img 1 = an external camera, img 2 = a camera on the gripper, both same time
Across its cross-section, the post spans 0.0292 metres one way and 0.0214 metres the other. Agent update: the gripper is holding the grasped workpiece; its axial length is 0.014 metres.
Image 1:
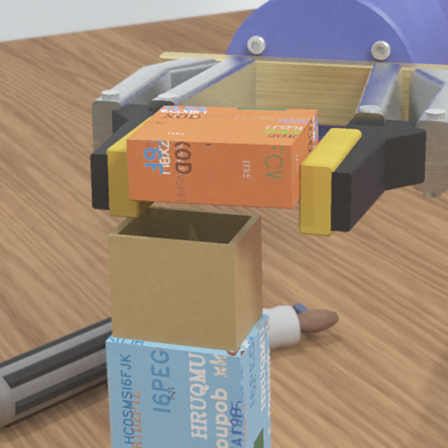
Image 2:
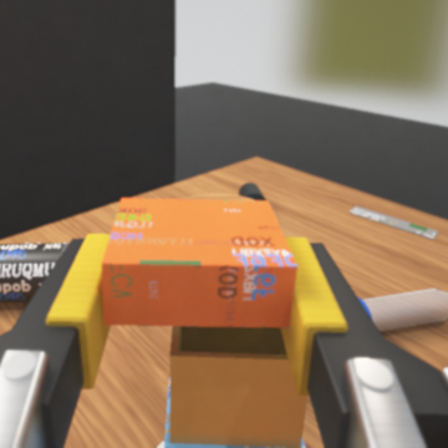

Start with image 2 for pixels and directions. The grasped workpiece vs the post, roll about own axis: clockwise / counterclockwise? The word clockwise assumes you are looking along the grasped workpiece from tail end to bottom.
Counterclockwise
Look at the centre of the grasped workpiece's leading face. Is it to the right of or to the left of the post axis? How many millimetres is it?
Left, 9.7 mm
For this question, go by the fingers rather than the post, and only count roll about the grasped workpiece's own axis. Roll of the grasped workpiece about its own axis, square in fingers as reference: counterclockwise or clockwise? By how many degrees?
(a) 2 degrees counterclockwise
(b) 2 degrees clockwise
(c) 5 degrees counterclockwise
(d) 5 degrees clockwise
a
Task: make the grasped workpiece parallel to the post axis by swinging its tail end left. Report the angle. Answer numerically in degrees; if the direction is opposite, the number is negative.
1
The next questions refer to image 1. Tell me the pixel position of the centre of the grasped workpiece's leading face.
(225, 185)
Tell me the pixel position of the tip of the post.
(185, 225)
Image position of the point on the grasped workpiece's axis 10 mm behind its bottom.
(224, 141)
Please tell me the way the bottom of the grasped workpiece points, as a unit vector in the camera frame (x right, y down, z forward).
[0.07, 0.94, 0.33]
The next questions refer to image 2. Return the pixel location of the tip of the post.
(236, 321)
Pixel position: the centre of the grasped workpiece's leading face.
(195, 283)
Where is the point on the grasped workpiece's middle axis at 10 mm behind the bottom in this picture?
(196, 243)
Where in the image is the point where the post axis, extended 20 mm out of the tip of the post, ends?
(241, 245)
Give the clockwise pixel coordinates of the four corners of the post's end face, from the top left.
(175, 290), (291, 293), (312, 360), (169, 355)
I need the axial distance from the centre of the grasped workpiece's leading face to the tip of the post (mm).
10.1 mm
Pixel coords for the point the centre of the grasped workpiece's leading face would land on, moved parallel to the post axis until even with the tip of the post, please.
(194, 320)
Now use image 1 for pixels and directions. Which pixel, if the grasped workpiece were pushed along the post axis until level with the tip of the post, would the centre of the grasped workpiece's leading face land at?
(226, 228)
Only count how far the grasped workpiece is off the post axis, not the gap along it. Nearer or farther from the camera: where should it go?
farther
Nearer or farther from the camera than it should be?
nearer
